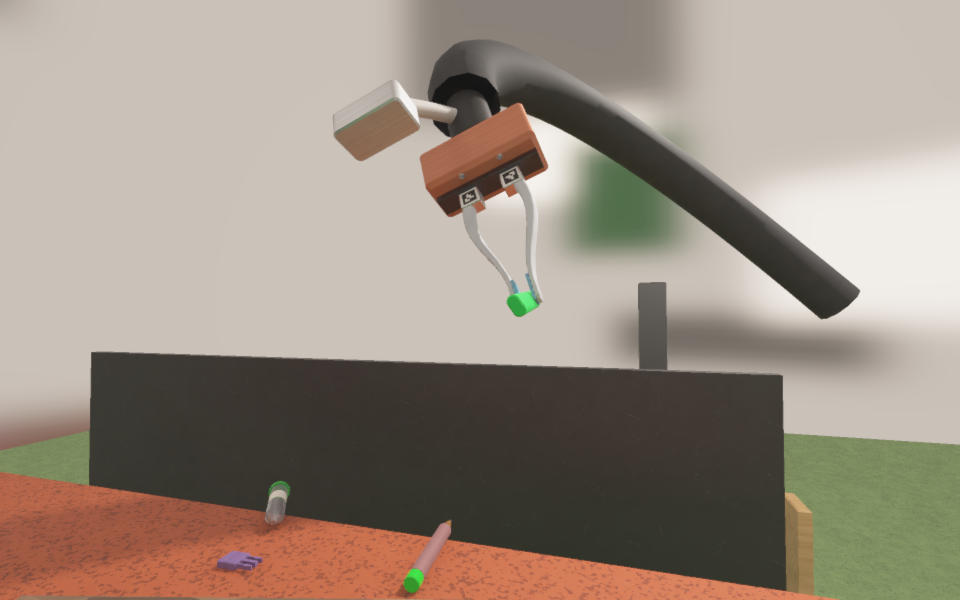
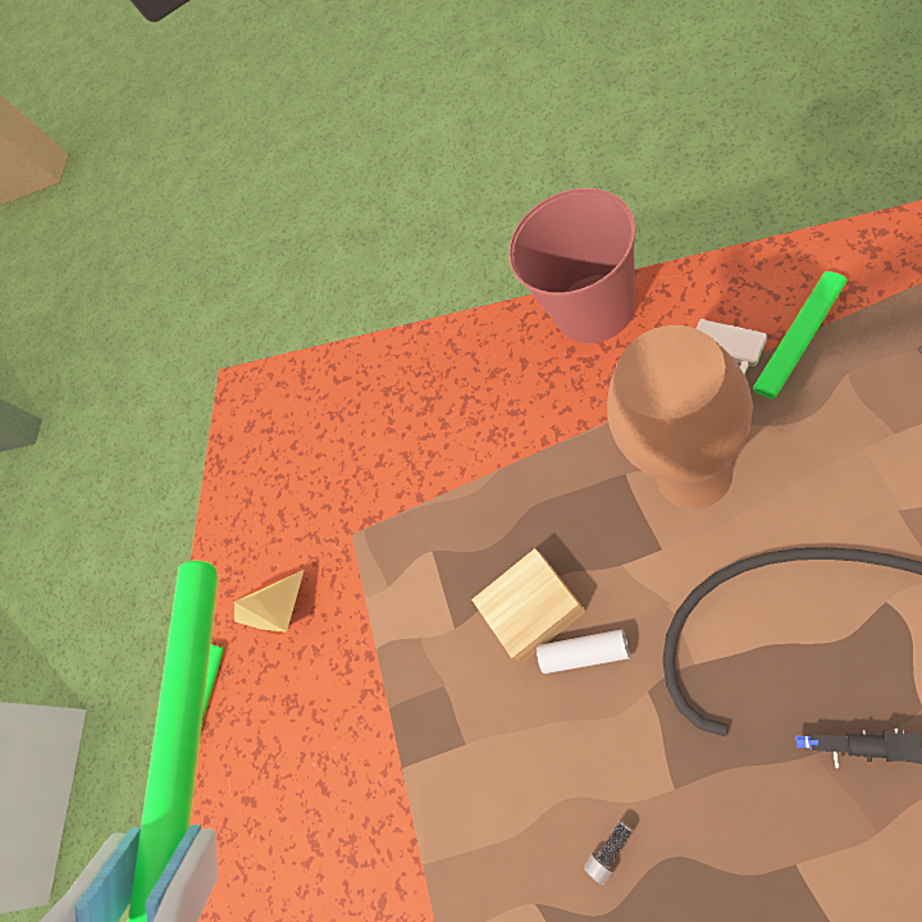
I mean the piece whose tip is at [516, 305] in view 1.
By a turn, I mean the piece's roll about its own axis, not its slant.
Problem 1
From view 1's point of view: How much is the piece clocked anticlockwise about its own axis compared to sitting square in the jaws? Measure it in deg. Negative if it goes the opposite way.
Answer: 12
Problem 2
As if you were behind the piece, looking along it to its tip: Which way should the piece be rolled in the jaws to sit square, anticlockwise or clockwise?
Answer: anticlockwise
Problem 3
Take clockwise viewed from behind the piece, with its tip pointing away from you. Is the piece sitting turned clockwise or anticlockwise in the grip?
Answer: clockwise
